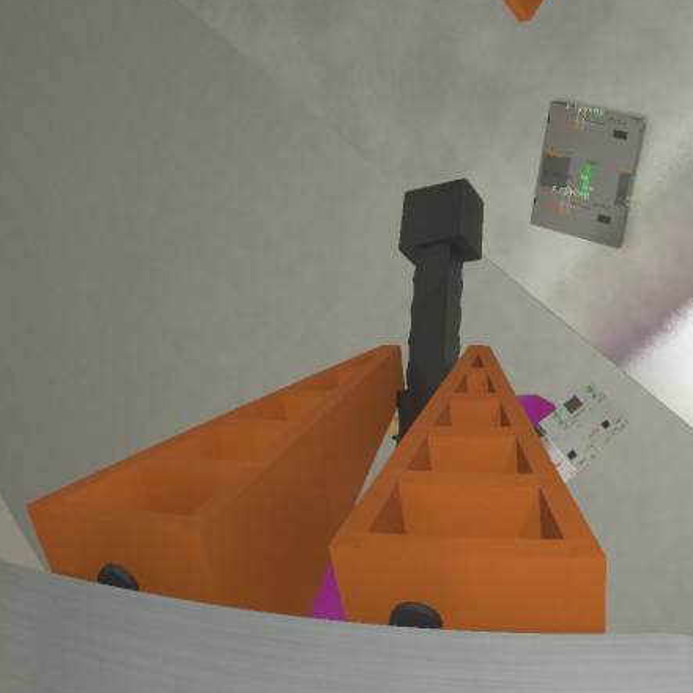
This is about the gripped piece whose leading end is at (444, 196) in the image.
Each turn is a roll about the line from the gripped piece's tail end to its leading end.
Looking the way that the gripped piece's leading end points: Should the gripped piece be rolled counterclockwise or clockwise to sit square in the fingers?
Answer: clockwise

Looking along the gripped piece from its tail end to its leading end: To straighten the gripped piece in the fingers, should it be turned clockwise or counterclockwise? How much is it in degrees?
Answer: clockwise, 15.1°

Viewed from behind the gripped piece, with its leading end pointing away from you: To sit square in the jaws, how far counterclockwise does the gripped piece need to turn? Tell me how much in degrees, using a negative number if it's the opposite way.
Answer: -15.1
